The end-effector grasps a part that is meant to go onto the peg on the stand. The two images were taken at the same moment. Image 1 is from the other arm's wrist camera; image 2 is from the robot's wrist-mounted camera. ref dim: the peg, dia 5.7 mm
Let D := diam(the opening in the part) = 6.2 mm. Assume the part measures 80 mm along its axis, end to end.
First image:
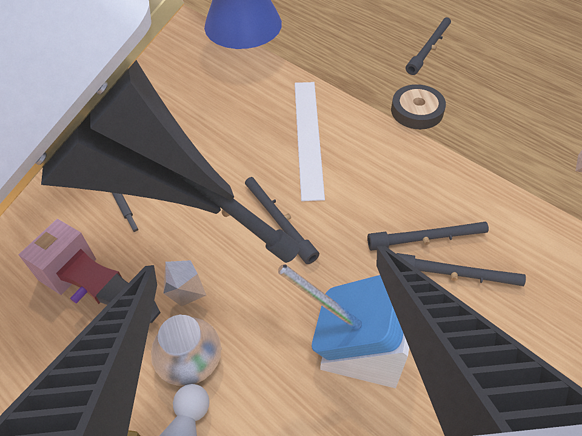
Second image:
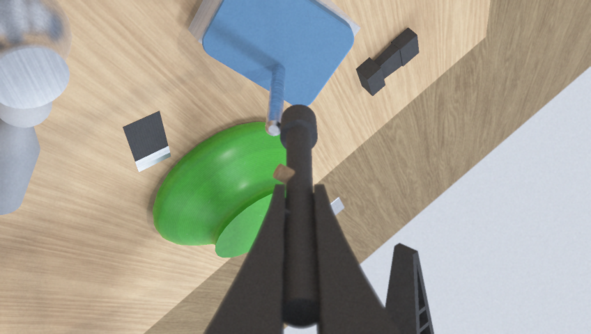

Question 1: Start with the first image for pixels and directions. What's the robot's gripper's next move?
Shift the part 0.0089 m down in the image. Then guide it straight on.
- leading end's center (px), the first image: [291, 252]
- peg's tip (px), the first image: [280, 267]
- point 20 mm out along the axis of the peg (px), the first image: [250, 245]
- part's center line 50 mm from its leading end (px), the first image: [212, 192]
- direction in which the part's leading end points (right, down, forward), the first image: [0.69, 0.56, 0.46]
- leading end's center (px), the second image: [298, 120]
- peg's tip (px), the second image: [273, 129]
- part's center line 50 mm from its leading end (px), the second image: [299, 212]
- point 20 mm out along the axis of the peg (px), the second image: [270, 160]
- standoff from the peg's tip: 0.0001 m
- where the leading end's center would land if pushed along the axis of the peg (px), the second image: [298, 120]
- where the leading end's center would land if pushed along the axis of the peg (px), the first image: [291, 253]
